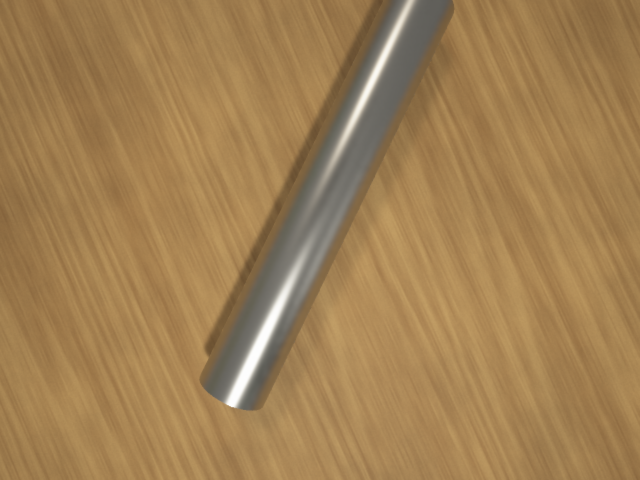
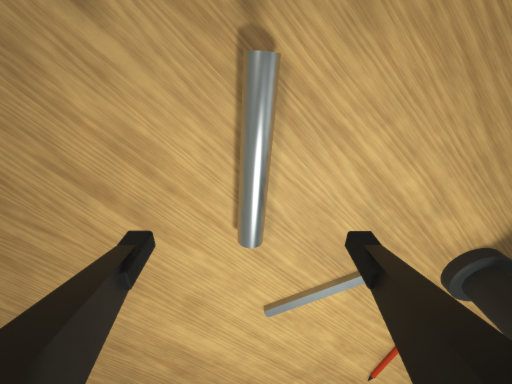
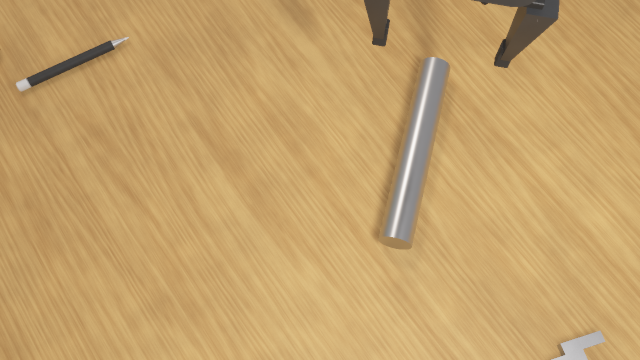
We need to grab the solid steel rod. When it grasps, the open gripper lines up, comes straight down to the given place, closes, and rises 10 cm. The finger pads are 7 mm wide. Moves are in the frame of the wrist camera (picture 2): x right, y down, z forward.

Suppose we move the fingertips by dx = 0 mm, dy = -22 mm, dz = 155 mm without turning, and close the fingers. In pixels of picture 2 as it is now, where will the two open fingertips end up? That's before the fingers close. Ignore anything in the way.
[215, 191] and [292, 191]

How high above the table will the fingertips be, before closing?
14 mm

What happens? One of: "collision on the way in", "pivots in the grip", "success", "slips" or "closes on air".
pivots in the grip

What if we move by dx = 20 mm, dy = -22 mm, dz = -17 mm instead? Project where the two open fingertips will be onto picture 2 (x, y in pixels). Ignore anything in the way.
[187, 189] and [414, 190]

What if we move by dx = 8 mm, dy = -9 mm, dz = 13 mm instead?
[180, 215] and [350, 215]

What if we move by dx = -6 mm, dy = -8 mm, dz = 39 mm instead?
[172, 212] and [311, 212]

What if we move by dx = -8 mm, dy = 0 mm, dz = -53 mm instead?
[5, 289] and [404, 287]
